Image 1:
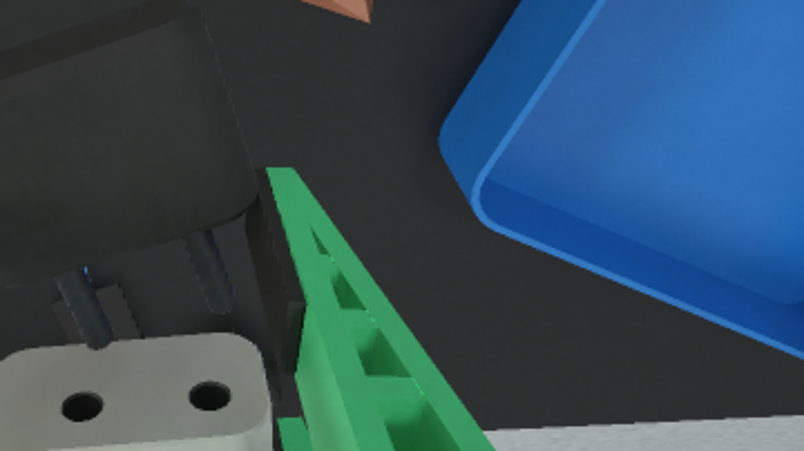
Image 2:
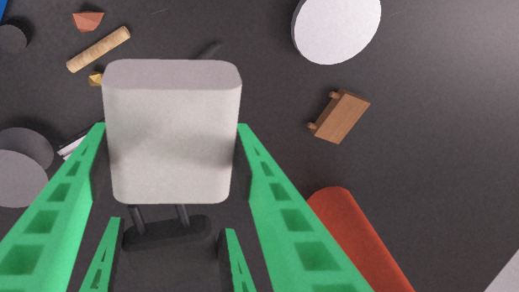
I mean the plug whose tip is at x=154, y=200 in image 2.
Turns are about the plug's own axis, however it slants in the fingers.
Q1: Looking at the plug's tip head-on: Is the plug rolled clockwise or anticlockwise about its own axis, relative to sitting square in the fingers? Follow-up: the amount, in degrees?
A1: 0°
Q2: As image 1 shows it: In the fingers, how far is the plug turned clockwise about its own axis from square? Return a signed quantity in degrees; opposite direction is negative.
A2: 0
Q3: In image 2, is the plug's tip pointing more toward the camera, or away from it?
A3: Toward
